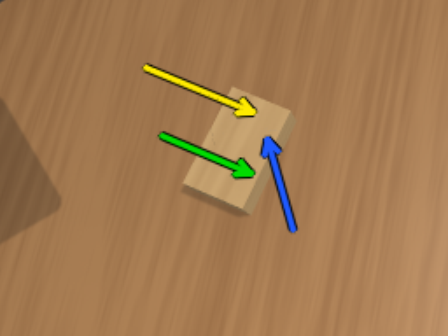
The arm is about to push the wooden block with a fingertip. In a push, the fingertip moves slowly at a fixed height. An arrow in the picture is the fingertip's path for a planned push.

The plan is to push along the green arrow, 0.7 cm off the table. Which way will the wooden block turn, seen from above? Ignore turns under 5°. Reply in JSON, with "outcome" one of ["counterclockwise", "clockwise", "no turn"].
{"outcome": "counterclockwise"}
